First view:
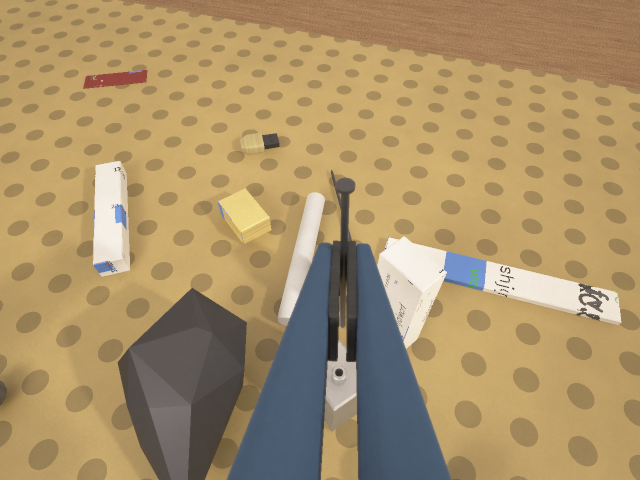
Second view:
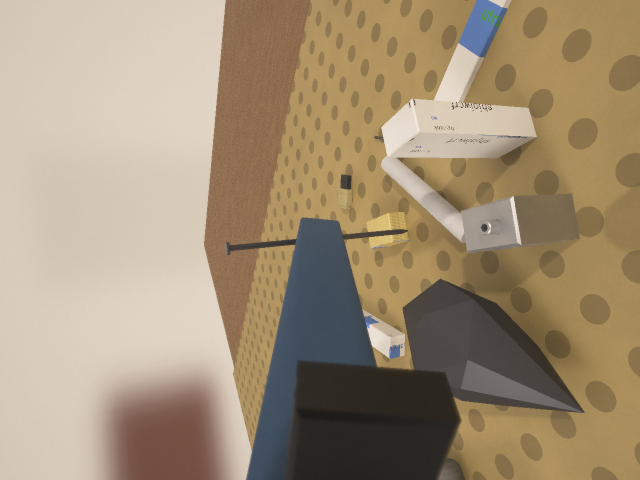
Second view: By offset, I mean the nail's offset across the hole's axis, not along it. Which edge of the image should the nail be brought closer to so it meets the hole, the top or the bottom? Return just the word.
bottom
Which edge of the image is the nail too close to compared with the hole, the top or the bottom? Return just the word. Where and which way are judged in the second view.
top
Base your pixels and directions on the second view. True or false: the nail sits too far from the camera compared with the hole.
True
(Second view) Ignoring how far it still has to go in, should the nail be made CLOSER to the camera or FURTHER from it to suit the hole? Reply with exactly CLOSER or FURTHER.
CLOSER
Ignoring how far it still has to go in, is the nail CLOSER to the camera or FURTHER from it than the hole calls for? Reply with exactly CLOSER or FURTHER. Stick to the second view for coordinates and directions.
FURTHER
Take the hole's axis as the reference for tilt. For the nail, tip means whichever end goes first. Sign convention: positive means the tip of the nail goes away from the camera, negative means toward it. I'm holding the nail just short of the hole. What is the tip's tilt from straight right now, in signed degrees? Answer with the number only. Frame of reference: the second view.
-2
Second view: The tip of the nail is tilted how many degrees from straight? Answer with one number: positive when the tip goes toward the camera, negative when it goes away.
+2°
